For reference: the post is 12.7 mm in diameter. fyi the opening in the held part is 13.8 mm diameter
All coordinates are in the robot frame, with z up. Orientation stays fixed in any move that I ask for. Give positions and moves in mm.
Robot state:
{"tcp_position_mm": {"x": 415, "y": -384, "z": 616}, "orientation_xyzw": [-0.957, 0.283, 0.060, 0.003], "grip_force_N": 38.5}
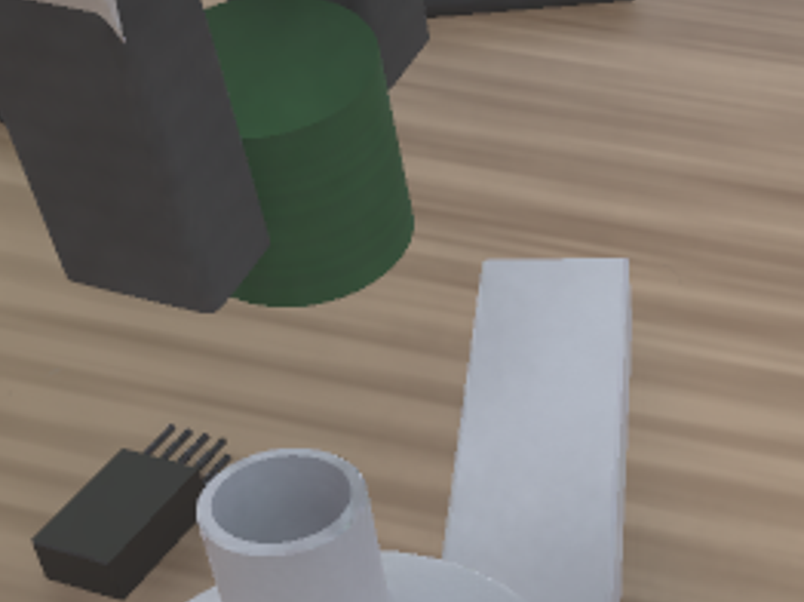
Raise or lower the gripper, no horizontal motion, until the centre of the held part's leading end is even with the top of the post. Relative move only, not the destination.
{"x": 0, "y": 0, "z": -11}
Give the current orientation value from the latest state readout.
[-0.957, 0.283, 0.060, 0.003]
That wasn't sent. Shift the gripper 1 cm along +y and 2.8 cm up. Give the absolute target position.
{"x": 415, "y": -374, "z": 644}
